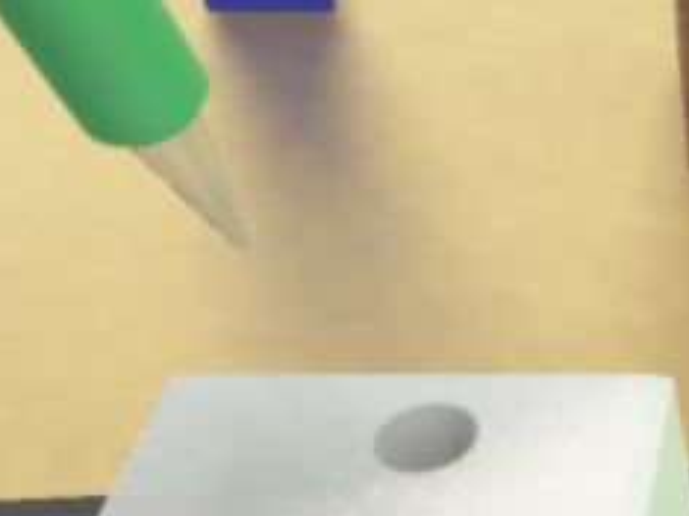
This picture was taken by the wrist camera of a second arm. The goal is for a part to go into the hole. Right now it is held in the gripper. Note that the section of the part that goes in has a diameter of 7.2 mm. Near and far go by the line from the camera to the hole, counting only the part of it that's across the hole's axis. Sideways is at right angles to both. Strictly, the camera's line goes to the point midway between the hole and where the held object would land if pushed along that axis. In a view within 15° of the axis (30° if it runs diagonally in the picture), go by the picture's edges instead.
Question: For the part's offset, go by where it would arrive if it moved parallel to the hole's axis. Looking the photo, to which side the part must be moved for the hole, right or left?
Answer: Right
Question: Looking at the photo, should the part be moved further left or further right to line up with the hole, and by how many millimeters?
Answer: Further right, 7.8 mm
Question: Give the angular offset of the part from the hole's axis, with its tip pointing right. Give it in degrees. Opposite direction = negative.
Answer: 8
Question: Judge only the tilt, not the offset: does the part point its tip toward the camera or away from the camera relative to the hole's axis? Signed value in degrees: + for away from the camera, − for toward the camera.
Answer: 11
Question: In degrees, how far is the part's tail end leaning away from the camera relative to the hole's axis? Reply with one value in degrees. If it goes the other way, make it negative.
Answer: -11
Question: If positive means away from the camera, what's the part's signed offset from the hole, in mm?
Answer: +32.5 mm
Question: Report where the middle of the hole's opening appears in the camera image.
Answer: [426, 437]
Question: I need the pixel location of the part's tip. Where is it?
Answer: [243, 244]
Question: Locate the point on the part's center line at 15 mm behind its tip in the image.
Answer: [153, 112]
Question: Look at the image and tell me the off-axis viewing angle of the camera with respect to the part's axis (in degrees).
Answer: 49
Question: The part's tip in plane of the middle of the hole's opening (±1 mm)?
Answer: yes
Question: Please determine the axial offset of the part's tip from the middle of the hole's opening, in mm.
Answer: 0.3
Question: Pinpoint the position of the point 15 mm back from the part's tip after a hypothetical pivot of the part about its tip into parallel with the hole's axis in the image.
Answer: [173, 83]
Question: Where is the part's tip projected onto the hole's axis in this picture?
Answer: [425, 434]
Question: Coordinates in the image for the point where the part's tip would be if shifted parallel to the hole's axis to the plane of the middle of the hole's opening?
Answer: [244, 246]
